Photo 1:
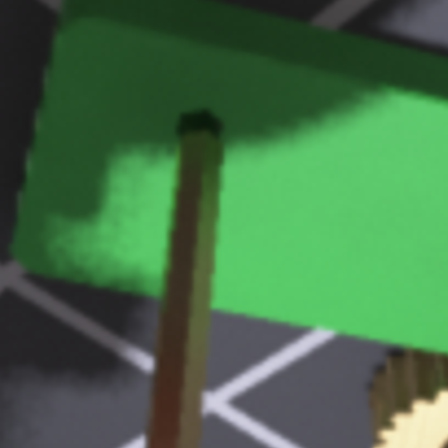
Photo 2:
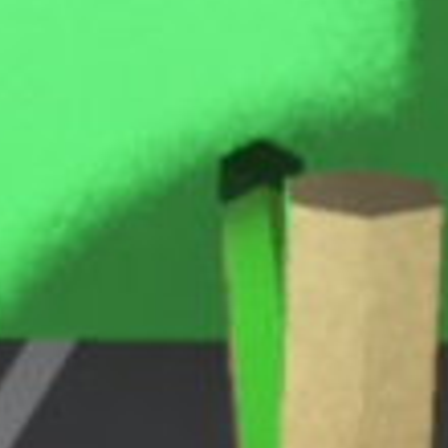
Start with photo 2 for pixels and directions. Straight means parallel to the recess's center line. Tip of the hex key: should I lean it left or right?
Right.
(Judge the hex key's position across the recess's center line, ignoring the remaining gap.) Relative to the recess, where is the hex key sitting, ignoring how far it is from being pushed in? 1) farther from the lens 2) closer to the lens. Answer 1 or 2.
1
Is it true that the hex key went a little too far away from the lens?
Yes
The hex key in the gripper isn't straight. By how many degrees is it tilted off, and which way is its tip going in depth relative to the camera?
5°, tip away from the camera
